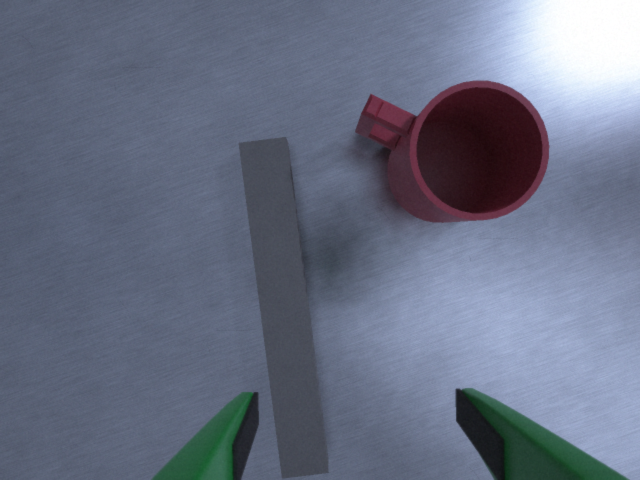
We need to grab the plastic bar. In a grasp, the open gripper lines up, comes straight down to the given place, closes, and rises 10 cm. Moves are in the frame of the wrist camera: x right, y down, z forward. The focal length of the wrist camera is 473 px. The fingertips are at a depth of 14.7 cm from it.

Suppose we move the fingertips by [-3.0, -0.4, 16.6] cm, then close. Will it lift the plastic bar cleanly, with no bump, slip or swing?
Yes.

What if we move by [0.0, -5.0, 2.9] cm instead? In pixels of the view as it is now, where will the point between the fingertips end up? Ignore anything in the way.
[351, 245]

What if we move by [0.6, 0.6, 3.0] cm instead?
[365, 392]

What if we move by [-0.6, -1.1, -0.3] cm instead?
[338, 373]

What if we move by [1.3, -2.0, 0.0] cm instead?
[400, 341]
